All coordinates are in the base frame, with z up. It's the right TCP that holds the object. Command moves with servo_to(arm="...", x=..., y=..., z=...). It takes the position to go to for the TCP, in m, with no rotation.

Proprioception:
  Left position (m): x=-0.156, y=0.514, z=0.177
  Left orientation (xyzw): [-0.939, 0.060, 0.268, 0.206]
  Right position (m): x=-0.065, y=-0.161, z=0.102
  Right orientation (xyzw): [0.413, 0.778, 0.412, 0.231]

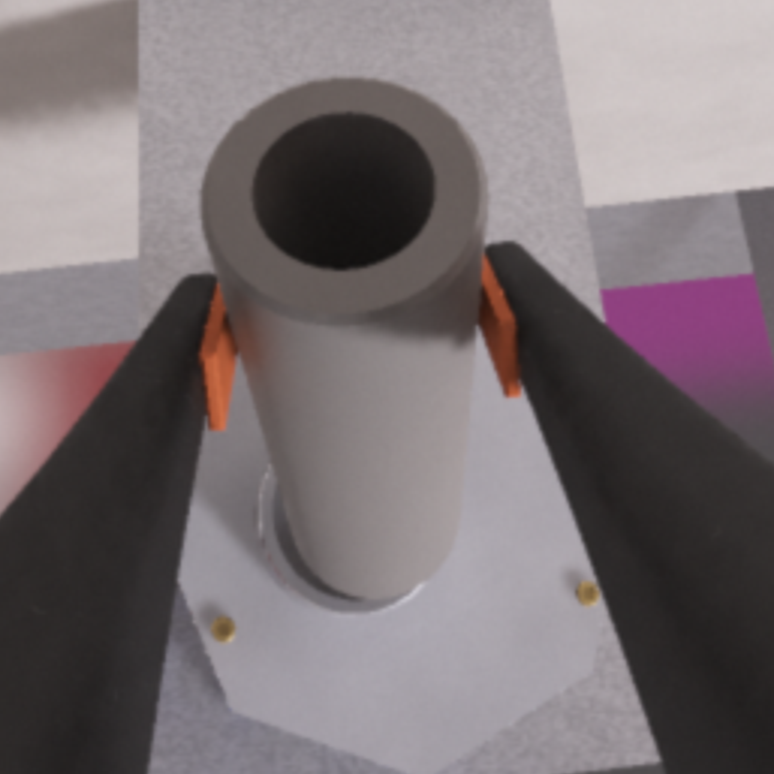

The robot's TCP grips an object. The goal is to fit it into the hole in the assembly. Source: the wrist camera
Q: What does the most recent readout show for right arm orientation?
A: [0.413, 0.778, 0.412, 0.231]
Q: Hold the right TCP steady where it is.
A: servo_to(arm="right", x=-0.065, y=-0.161, z=0.102)
